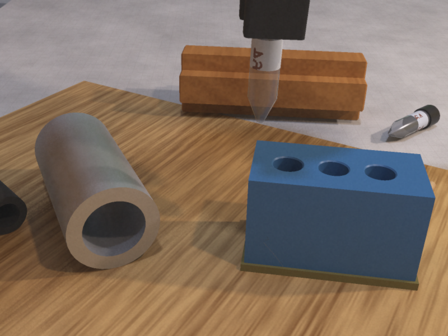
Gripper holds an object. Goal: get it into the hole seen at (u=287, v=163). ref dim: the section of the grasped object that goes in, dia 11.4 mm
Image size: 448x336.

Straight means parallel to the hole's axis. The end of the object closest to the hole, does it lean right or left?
It leans left.

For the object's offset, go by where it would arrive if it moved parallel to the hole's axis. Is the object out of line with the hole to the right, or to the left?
left

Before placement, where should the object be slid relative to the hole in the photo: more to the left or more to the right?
It should be slid more to the right.
